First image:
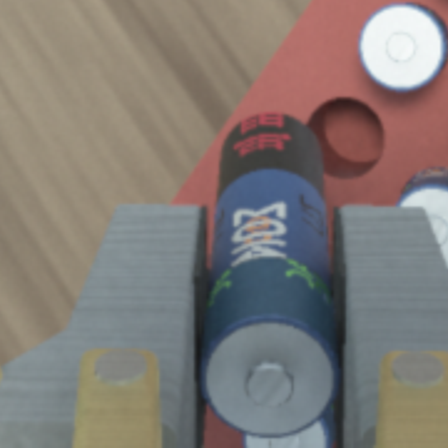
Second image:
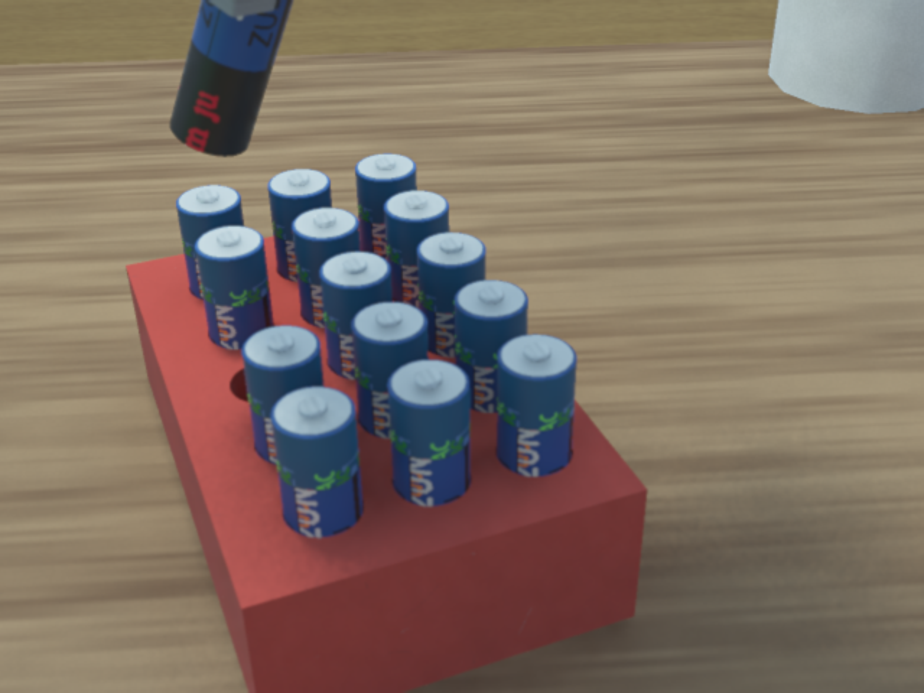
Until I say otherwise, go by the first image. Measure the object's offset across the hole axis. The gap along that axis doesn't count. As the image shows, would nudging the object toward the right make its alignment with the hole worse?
No

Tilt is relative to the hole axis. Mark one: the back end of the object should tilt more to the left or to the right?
left

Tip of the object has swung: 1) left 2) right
1

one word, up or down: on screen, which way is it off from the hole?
up

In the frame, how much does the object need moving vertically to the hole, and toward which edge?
2.4 mm, toward the bottom edge

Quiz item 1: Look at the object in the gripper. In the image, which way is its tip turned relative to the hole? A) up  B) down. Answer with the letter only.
A

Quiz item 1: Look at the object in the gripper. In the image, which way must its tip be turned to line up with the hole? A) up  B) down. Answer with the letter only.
B
